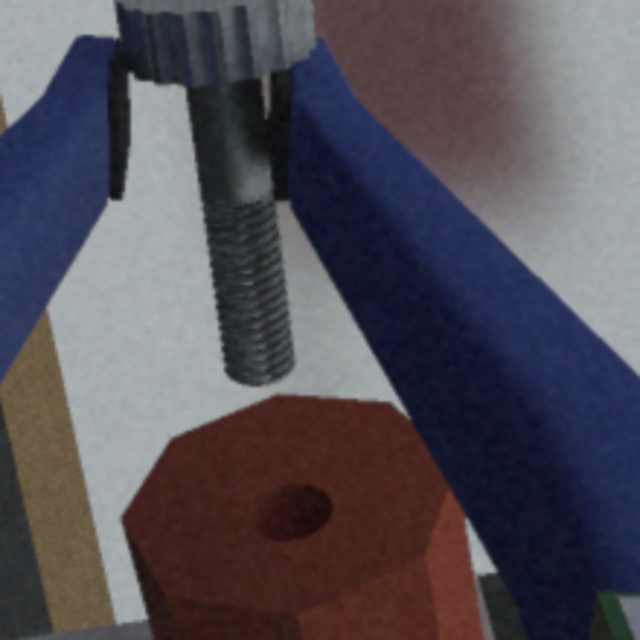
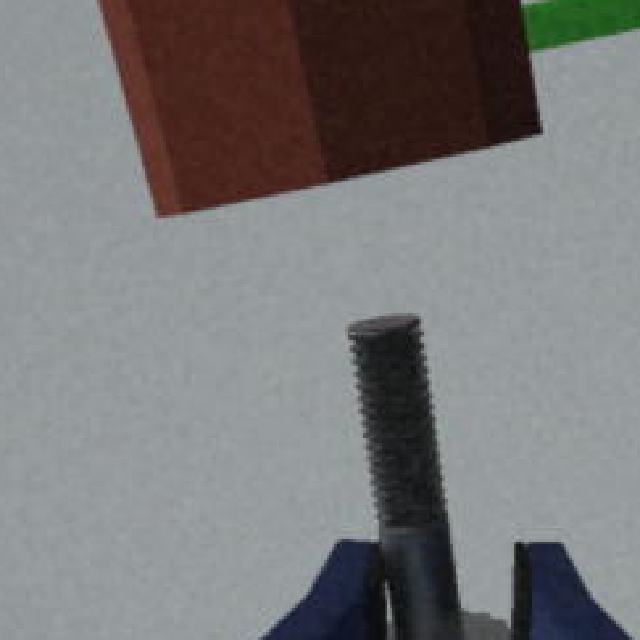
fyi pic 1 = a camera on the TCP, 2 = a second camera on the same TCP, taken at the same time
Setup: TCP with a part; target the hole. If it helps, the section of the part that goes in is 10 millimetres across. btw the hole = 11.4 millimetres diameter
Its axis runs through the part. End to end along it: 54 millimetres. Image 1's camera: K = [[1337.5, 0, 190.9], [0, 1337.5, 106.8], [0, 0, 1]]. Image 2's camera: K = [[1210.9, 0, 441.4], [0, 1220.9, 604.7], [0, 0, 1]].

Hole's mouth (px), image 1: (291, 511)
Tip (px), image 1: (260, 368)
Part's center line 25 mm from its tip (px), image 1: (238, 200)
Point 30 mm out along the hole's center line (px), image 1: (250, 322)
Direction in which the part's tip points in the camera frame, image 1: [0.13, 0.93, 0.34]
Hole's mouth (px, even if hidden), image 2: (341, 178)
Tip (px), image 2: (383, 322)
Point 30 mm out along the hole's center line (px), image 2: (396, 431)
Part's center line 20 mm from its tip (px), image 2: (406, 473)
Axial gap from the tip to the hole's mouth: 17.7 mm
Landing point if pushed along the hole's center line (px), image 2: (352, 175)
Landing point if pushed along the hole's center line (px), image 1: (283, 474)

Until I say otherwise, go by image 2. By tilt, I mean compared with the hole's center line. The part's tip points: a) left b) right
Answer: b

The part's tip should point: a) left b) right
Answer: a

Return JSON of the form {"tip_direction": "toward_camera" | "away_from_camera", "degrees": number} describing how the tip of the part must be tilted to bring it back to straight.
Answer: {"tip_direction": "away_from_camera", "degrees": 2}

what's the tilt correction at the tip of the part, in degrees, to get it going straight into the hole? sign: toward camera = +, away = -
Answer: -2°

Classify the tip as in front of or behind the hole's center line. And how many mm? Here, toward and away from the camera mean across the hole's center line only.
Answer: 8.1 mm behind

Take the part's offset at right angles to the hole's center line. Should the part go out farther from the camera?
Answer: No
